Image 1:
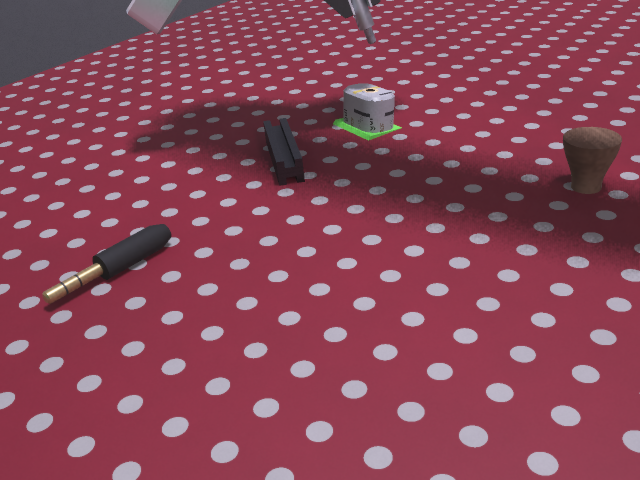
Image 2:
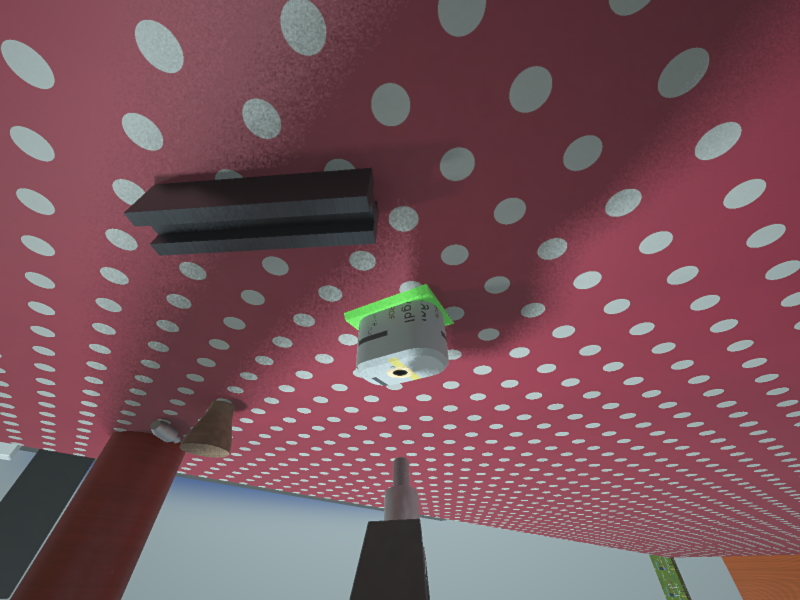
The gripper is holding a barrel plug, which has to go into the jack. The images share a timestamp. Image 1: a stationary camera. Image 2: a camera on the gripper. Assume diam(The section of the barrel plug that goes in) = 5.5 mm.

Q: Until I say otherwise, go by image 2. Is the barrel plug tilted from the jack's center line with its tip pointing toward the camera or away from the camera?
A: away

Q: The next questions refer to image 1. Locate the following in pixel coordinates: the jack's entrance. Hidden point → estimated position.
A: (370, 90)

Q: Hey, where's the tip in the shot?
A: (372, 42)

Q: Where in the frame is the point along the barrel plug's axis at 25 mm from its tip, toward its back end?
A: (358, 5)

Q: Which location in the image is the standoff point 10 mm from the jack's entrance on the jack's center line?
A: (370, 75)

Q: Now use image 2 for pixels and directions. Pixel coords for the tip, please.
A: (401, 460)

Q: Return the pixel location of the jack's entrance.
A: (400, 372)

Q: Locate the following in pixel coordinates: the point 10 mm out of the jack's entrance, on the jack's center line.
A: (400, 397)

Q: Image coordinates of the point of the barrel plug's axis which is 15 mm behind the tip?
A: (401, 508)

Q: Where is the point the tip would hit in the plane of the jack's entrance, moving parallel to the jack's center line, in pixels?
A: (399, 373)

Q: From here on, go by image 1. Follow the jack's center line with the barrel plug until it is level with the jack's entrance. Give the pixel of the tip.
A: (371, 90)
